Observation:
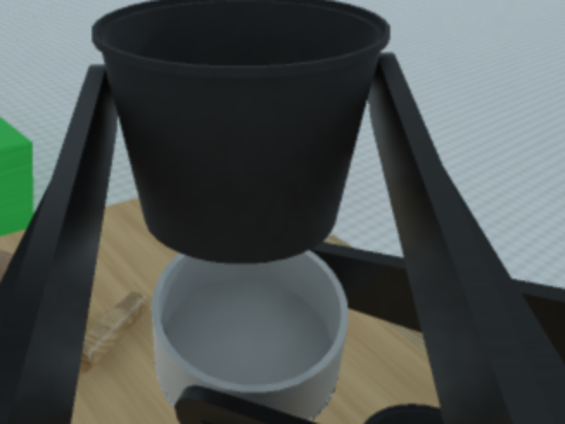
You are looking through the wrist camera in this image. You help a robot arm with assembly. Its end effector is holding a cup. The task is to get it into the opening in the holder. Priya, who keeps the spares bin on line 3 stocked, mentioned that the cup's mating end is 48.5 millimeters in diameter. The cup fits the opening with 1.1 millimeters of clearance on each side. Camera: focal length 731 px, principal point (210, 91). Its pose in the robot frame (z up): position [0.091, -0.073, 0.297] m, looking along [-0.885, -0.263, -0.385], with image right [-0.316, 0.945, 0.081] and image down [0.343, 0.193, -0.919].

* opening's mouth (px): (249, 303)
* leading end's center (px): (239, 211)
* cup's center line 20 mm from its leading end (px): (239, 138)
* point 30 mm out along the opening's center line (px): (253, 226)
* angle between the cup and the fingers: 106 degrees
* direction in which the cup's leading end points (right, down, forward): [0.01, 0.94, 0.34]
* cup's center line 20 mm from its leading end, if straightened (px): (242, 150)
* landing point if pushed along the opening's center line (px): (236, 298)
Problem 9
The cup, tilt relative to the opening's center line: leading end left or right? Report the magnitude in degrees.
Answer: 2 degrees right
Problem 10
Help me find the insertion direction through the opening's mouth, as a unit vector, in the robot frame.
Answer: [-0.23, 0.00, -0.97]
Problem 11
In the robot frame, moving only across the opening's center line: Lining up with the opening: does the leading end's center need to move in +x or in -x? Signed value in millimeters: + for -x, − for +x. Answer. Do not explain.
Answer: -0.4
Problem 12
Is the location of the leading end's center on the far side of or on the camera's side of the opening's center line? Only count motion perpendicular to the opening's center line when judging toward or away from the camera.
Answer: far side
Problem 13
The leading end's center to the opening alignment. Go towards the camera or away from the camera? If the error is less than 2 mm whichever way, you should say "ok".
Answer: ok
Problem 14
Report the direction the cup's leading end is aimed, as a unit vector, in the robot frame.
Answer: [0.02, 0.11, -0.99]
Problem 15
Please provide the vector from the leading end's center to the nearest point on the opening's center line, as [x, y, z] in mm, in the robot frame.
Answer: [0.4, 4.1, -0.1]
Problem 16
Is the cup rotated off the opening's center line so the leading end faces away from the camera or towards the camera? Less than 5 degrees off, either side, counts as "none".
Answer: towards
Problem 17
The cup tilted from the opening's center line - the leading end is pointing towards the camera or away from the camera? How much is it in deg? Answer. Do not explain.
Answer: 15 degrees towards
